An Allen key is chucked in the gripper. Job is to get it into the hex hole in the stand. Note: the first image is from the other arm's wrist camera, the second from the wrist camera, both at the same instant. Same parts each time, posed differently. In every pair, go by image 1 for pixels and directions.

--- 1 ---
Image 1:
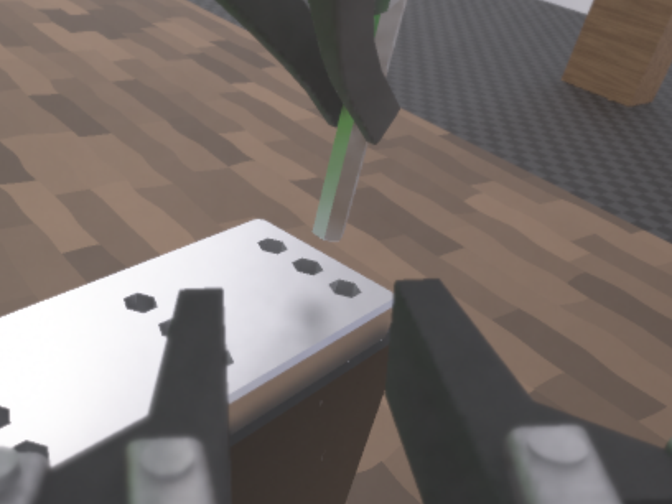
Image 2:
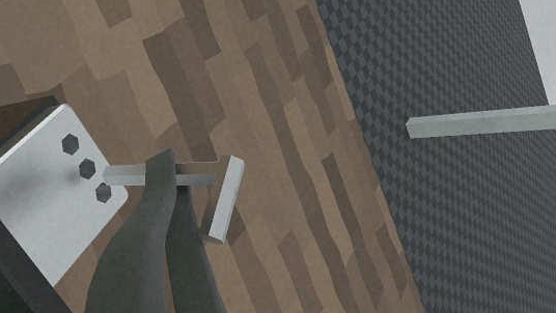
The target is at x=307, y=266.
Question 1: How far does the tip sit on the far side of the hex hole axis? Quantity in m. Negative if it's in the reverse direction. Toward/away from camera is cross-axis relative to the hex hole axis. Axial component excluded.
-0.0019
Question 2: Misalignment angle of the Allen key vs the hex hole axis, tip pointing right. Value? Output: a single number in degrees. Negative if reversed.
0
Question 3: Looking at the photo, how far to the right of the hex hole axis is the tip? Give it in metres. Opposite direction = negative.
0.0032
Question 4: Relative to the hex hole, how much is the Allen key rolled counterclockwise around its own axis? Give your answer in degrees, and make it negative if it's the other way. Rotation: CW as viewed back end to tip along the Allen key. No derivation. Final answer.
23
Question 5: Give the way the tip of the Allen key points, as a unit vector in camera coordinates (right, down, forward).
[-0.12, 0.79, 0.60]

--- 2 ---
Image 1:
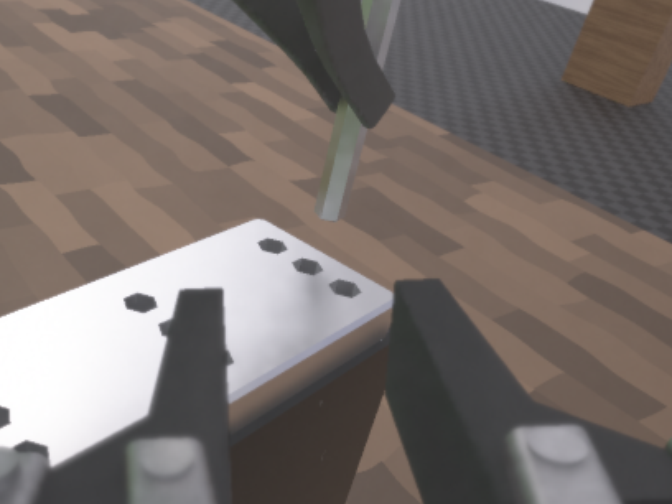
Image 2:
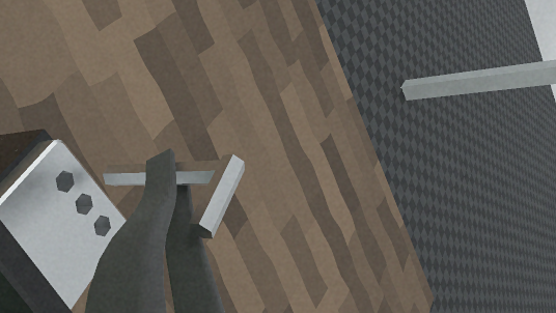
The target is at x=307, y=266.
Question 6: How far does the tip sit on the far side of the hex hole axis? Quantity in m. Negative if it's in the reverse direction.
0.0117
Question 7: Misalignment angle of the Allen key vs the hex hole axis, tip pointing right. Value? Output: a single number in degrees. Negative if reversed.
0
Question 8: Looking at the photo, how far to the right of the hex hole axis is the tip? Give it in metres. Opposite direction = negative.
0.0024
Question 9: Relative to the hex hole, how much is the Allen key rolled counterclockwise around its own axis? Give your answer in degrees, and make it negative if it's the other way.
5
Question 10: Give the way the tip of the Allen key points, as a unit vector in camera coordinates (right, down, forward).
[-0.11, 0.80, 0.59]

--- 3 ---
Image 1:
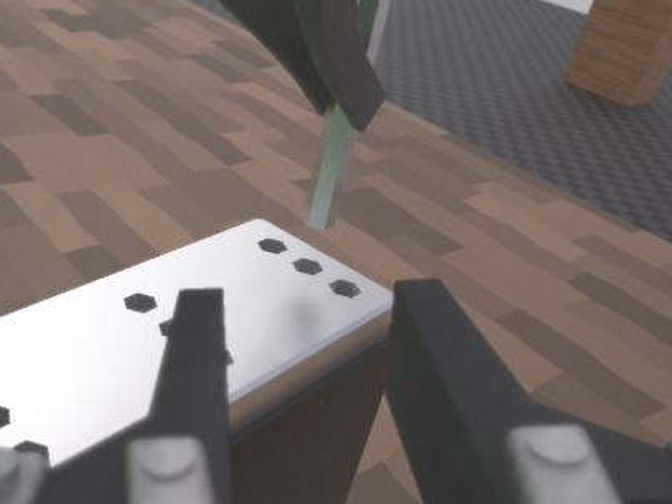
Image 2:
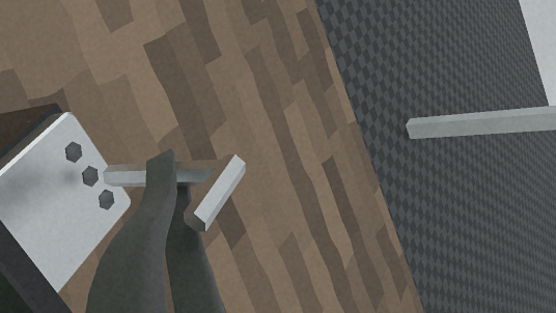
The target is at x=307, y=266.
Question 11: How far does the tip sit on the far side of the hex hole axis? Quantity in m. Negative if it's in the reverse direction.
0.0000
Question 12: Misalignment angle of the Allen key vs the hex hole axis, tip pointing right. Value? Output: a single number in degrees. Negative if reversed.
0
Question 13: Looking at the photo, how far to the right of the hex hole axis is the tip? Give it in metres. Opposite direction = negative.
0.0000
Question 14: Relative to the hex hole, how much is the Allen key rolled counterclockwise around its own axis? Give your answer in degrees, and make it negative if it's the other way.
0
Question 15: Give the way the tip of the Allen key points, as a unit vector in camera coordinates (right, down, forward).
[-0.11, 0.80, 0.59]

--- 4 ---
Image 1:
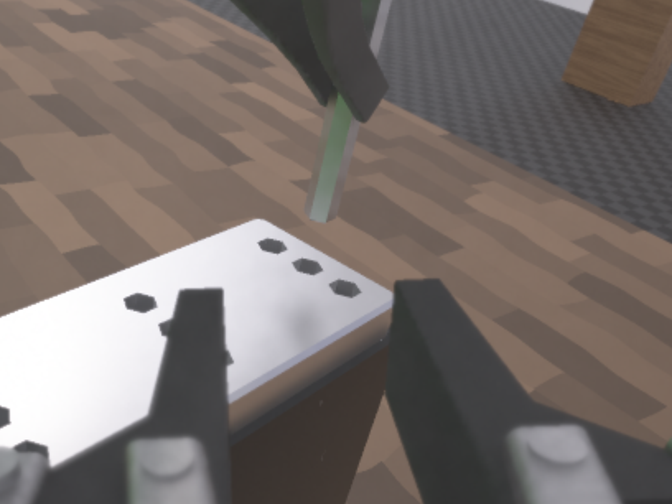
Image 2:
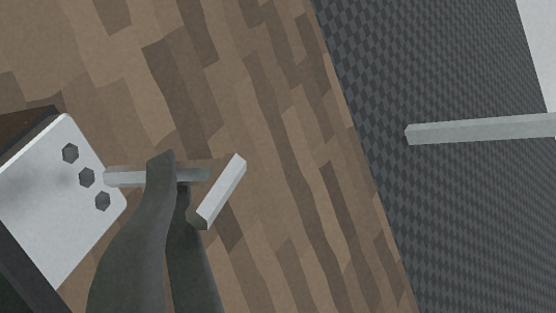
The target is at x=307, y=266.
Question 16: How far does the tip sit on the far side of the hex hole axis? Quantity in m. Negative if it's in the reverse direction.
0.0000
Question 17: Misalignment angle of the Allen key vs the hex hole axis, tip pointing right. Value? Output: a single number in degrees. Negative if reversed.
0
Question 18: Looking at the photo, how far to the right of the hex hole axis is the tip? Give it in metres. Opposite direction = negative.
0.0000
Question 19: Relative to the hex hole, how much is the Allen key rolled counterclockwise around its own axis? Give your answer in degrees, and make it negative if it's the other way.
1
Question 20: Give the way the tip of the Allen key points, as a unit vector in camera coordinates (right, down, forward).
[-0.12, 0.80, 0.58]

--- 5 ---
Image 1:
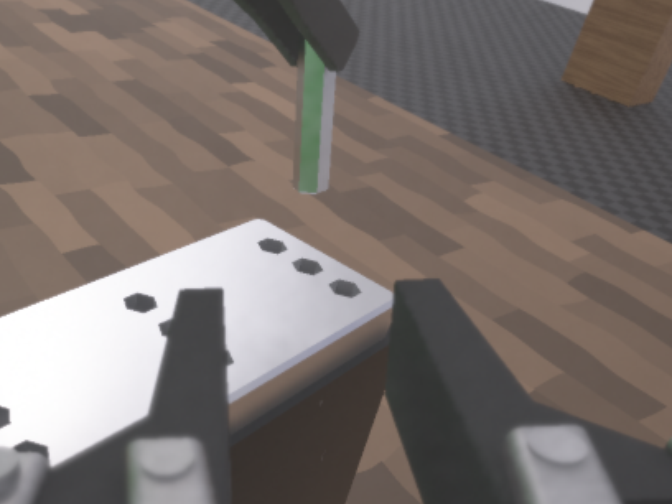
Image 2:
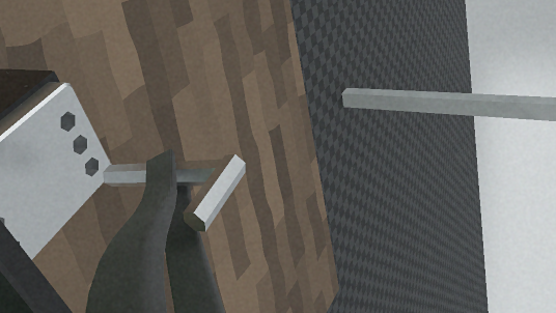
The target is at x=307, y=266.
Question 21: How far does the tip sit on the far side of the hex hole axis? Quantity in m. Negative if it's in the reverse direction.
-0.0108
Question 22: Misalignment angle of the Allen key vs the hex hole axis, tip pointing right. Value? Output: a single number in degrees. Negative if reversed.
9
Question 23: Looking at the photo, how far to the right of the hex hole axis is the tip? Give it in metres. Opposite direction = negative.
-0.0036
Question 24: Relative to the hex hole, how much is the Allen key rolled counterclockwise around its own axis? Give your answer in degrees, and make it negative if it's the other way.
0
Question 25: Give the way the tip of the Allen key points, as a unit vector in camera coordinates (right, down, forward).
[0.02, 0.88, 0.47]

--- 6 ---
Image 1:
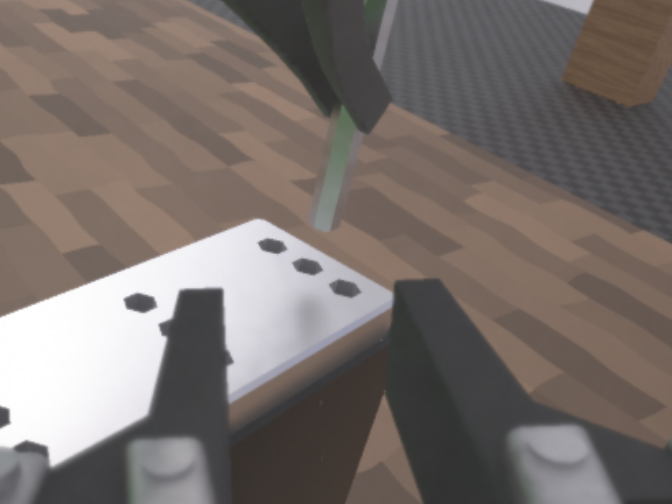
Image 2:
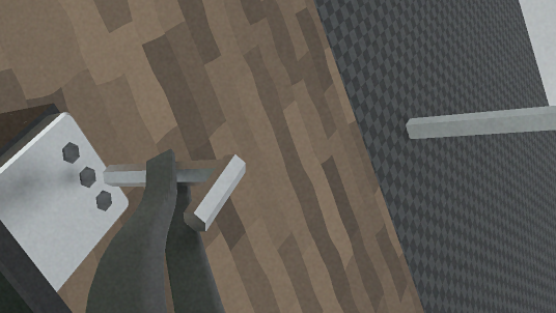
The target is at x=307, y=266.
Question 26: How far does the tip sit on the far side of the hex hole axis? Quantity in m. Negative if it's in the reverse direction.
0.0008
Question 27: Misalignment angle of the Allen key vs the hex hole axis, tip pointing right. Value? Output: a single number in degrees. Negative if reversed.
0
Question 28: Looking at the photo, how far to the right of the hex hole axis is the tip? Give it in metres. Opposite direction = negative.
0.0015
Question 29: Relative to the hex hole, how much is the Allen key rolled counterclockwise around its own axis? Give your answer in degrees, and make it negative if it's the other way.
0
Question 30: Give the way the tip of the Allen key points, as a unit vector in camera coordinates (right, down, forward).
[-0.11, 0.80, 0.59]
